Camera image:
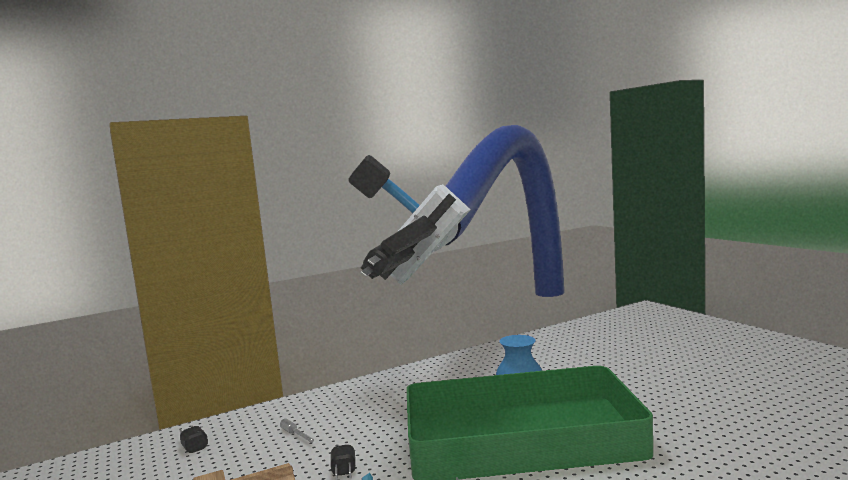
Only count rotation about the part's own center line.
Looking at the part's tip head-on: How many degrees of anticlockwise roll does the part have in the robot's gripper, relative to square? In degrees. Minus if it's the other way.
8

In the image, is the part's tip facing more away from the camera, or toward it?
Toward
